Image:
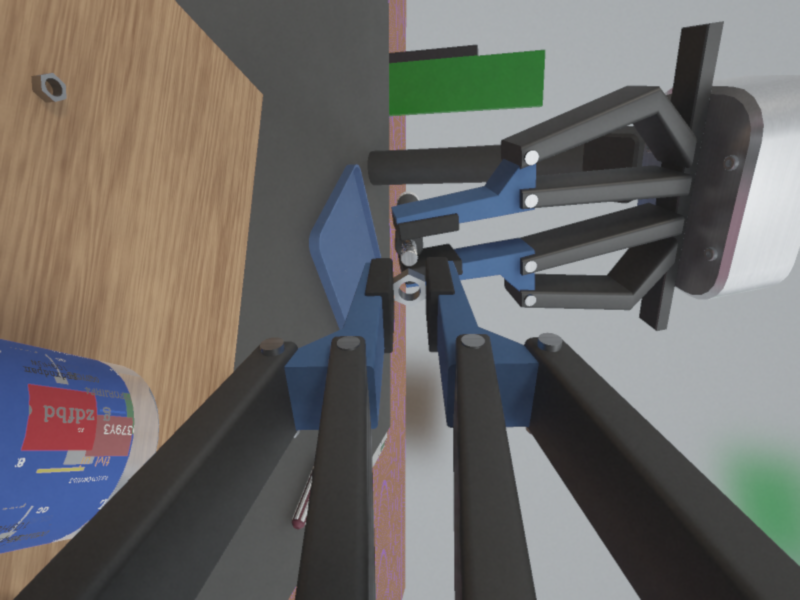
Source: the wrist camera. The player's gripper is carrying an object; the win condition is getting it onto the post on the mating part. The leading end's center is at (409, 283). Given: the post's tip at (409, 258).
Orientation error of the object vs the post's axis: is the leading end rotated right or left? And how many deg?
0°

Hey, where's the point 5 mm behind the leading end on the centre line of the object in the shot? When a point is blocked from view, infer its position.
(409, 291)

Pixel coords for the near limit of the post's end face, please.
(409, 251)

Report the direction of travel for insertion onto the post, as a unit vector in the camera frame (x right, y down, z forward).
[0.00, -0.46, 0.89]

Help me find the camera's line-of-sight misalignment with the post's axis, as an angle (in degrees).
22°

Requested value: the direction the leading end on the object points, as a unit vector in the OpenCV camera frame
[0.00, -0.46, 0.89]

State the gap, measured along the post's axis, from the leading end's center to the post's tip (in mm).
20.8 mm

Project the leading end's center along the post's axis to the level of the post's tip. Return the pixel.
(409, 258)

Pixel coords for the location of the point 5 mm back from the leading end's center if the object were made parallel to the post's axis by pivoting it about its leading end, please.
(409, 291)

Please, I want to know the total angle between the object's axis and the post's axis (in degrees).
0°
